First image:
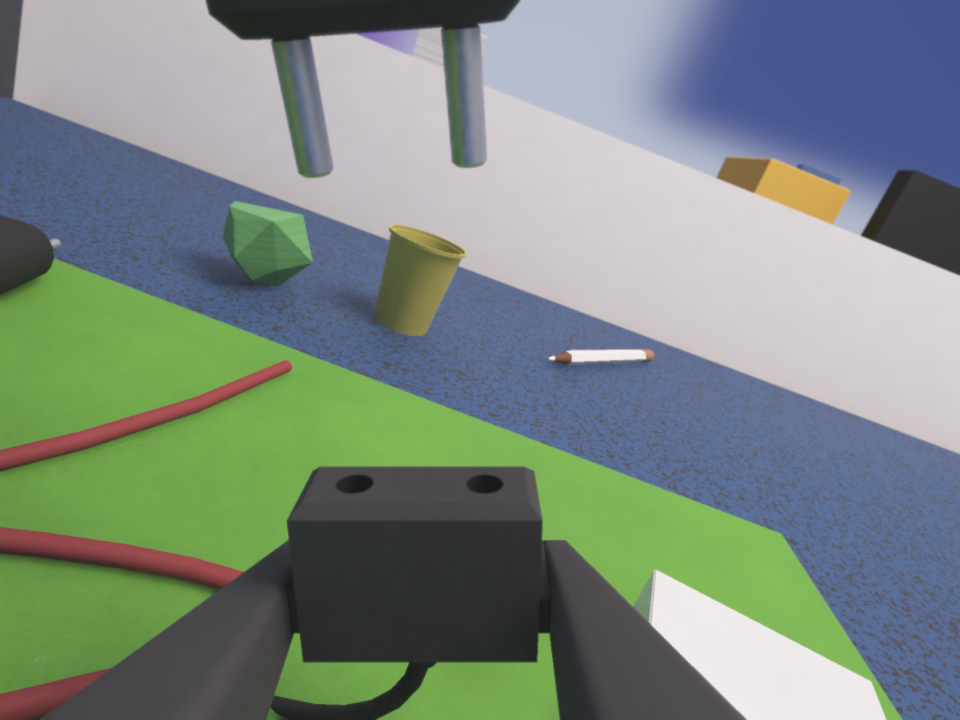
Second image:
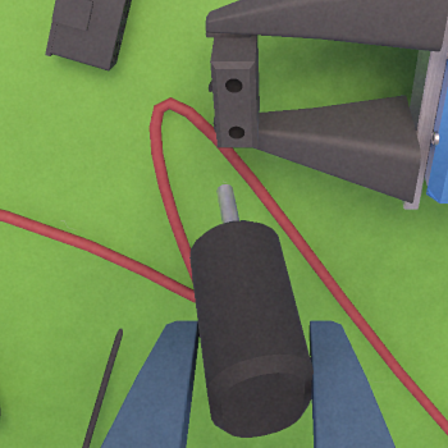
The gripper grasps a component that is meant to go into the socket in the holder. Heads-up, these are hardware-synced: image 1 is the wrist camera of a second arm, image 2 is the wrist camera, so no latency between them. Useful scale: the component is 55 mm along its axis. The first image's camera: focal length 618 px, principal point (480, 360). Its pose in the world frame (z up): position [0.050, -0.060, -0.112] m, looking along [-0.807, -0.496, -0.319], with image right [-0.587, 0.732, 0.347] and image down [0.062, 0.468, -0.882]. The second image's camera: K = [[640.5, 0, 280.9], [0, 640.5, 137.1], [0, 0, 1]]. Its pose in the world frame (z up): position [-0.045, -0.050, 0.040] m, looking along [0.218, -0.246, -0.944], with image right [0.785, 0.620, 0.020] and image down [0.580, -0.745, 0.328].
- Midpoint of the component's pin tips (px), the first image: (393, 169)
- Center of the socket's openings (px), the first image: (419, 483)
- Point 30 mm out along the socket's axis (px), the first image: (412, 280)
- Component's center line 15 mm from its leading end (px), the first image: (375, 32)
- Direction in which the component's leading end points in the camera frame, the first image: [0.06, 0.86, 0.51]
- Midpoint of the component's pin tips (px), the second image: (226, 212)
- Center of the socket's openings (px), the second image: (235, 109)
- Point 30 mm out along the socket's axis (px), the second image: (229, 172)
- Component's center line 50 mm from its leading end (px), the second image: (259, 385)
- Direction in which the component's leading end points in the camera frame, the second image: [-0.21, -0.67, 0.72]
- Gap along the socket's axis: 43.9 mm
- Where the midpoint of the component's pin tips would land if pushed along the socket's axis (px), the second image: (235, 114)
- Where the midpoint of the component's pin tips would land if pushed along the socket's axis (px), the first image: (406, 483)
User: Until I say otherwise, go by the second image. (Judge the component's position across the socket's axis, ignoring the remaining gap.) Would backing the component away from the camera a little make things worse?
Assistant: Yes
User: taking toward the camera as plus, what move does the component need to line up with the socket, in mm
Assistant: +1.9 mm
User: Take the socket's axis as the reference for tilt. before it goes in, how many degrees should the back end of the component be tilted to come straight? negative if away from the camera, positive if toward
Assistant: +2.1°
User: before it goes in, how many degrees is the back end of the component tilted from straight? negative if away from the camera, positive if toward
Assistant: -2.1°
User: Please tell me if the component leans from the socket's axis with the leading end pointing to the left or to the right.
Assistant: Left
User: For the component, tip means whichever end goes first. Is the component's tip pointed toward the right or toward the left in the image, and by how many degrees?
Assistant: Toward the left, 12.3°
